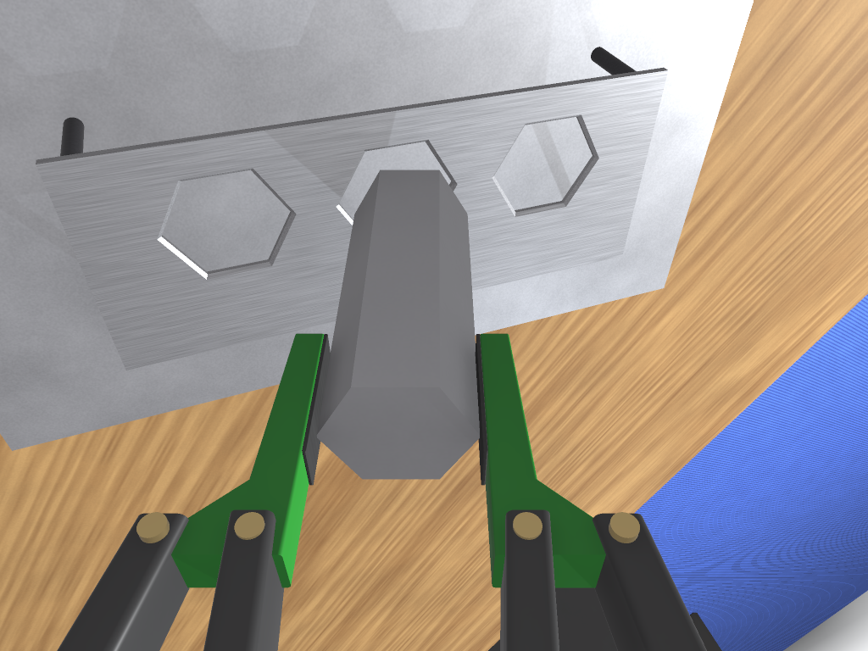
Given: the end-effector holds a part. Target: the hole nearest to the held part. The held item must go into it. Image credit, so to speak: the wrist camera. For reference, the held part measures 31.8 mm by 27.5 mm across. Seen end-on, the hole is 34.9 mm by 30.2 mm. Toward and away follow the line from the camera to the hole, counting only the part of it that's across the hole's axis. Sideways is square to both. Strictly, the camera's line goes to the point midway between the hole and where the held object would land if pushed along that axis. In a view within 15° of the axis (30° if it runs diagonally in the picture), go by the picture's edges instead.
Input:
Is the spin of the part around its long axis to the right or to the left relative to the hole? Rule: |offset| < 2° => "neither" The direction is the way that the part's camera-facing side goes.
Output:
neither
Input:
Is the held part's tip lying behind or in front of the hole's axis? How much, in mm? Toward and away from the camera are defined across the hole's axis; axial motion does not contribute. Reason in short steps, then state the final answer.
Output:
Tip at x=411, y=213, hole at x=398, y=195
Gap along the axis ≈ 10.3 mm
Pushed straight in, it lands at x=399, y=195
Its miss has a component of 0.9 px away from the viewer
Scale that way ≈ 2.84 px/mm
Offset = 0.9 / 2.84 = 0.3 mm
Final answer: 0.3 mm behind
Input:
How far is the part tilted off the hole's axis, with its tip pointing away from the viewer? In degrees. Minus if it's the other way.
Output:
+10
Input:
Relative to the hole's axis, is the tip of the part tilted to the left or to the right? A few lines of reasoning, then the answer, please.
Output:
Tip at x=411, y=213
50 mm back along its center line: x=404, y=333
If it were straight, that would be at x=480, y=328
The difference has a component of 67.0 px to the left
At about 4.39 px/mm, that's 67.0 / 4.39 = 15.3 mm
Its rear end leans asin(15.3 / 50) = 18° that way, so its tip points to the right
Final answer: right
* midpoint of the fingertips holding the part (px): x=402, y=351
